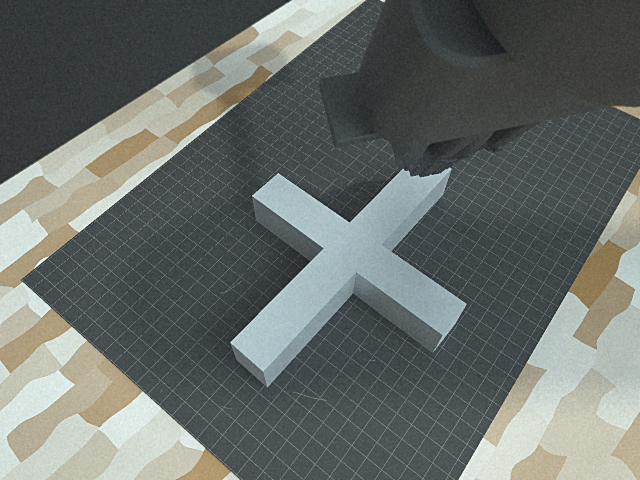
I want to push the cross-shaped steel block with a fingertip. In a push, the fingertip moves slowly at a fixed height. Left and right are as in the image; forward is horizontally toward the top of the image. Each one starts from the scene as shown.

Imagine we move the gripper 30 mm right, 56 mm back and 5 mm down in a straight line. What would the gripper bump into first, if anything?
Nothing

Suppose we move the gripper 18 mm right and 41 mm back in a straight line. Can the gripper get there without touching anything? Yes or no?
Yes

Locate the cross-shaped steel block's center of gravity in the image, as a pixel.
(351, 258)

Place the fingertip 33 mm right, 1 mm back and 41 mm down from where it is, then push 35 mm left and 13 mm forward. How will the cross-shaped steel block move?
It slides, and turns counterclockwise by about 20° (seen from above).

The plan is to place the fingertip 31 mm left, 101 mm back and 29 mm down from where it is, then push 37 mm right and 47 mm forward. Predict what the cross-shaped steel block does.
It slides, and turns counterclockwise by about 30° (seen from above).

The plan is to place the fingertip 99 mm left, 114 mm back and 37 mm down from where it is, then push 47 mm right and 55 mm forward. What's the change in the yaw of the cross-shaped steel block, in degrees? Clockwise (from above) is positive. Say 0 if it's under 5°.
0

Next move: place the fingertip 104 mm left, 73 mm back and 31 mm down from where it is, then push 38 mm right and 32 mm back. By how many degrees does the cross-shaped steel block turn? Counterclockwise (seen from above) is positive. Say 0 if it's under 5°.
28

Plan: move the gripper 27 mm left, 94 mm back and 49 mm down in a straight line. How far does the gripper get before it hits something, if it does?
About 45 mm

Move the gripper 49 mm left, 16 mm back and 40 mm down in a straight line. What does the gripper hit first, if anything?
The cross-shaped steel block

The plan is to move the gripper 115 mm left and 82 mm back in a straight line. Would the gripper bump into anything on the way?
No.

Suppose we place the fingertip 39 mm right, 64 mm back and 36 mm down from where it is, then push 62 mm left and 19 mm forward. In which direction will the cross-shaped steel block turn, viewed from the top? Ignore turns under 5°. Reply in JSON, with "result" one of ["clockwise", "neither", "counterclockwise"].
{"result": "clockwise"}

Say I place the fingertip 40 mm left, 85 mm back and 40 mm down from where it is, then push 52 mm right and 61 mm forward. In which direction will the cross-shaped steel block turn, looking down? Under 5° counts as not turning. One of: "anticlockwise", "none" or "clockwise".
anticlockwise

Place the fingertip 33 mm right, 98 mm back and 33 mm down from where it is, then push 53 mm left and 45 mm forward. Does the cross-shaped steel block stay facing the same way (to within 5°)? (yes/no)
yes

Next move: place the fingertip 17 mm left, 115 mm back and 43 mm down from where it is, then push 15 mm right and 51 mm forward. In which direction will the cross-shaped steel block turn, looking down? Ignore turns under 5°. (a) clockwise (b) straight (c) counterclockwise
c
